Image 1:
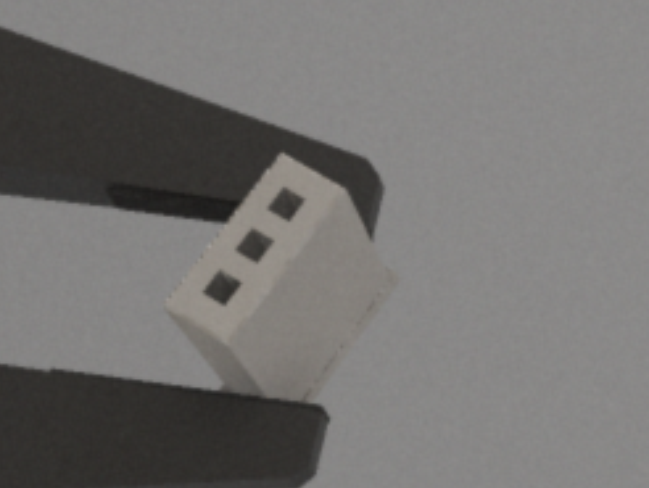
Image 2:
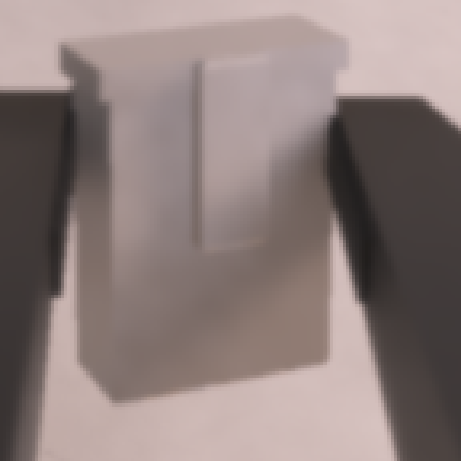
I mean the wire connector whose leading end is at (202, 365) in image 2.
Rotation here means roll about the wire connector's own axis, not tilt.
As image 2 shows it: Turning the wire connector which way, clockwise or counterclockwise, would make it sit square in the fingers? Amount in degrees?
Clockwise, 23°

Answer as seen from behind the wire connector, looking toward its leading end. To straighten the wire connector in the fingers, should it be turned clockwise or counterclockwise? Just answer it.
Clockwise

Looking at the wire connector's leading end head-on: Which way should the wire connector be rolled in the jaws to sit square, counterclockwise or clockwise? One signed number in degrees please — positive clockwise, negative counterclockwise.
-23
